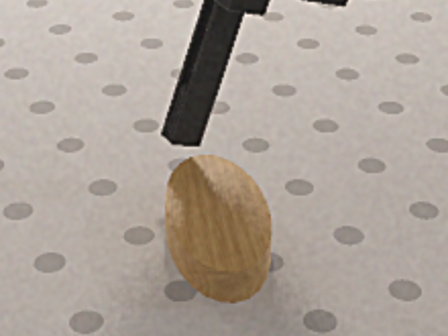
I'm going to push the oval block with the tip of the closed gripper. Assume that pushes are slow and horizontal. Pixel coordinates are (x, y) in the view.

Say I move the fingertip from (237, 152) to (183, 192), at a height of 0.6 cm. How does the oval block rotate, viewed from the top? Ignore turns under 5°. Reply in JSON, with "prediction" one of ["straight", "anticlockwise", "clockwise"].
{"prediction": "anticlockwise"}
